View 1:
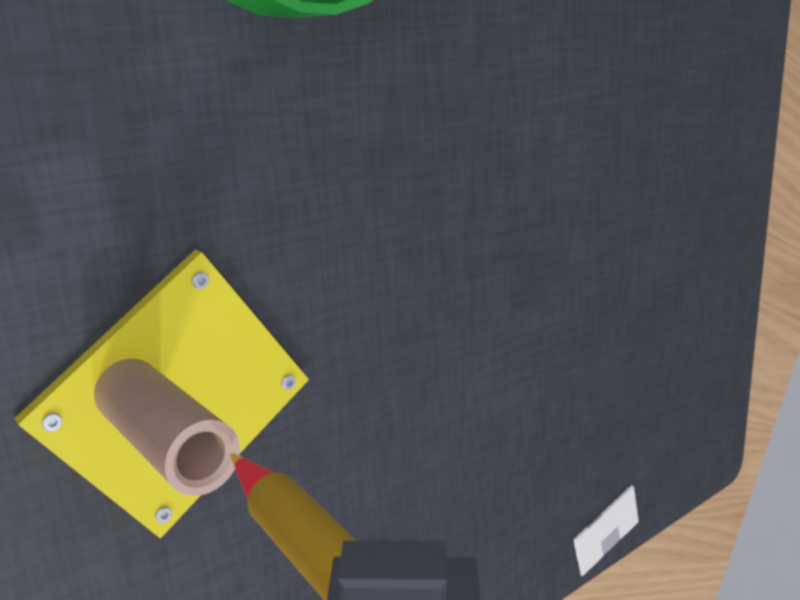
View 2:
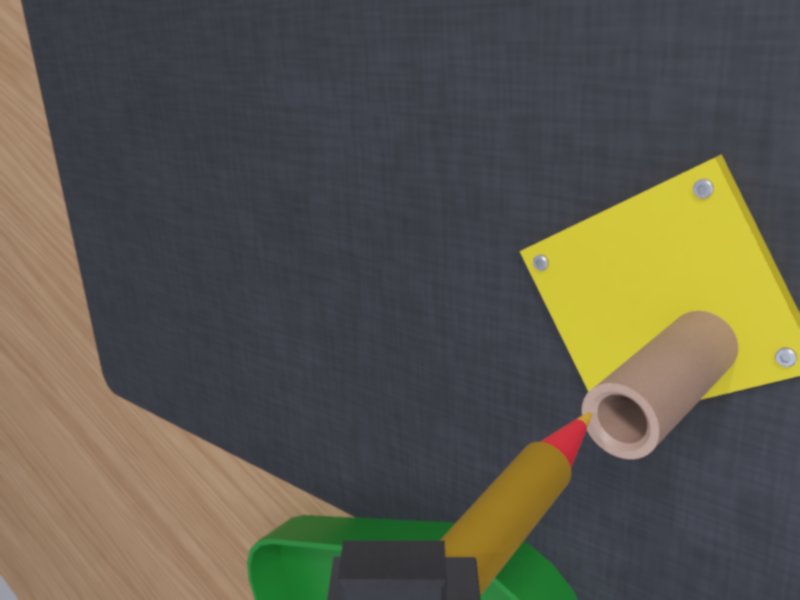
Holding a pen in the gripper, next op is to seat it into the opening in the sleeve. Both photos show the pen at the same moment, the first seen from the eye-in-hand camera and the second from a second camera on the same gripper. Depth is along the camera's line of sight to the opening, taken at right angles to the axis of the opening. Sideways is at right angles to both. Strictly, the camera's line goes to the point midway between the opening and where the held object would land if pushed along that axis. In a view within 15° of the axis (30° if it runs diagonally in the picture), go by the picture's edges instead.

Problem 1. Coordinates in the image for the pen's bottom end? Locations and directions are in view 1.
[232, 455]
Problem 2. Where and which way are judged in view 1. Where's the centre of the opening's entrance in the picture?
[203, 458]
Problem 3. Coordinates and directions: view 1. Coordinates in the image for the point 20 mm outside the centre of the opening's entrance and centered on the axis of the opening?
[245, 495]
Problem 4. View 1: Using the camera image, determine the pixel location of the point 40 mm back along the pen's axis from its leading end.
[310, 537]
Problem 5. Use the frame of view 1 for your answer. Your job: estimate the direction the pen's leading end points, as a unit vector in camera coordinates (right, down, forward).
[-0.54, -0.23, 0.81]
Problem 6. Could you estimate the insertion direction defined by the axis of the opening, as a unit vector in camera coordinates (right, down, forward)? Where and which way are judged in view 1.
[-0.61, -0.23, 0.75]
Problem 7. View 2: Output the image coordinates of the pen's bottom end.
[590, 413]
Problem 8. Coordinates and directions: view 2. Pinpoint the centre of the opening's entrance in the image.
[619, 421]
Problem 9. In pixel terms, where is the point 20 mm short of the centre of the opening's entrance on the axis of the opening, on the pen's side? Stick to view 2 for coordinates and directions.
[574, 463]
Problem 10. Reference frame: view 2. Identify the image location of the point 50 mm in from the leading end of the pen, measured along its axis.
[476, 547]
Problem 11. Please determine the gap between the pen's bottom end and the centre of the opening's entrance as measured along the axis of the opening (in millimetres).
2.0 mm
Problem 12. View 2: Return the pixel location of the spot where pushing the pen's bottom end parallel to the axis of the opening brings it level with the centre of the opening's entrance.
[594, 410]
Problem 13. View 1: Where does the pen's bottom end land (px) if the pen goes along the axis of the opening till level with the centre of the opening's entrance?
[228, 451]
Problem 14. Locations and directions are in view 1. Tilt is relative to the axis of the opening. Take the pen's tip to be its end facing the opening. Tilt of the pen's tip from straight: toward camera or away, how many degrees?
Away, 4°
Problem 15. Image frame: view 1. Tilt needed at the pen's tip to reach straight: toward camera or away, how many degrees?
Toward, 4°
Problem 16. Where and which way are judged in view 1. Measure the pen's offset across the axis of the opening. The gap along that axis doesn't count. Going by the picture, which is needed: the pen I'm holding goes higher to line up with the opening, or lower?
lower
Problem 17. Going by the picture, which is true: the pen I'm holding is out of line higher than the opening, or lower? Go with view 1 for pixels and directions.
higher
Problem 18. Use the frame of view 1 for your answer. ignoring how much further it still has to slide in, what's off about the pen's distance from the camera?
it's too far
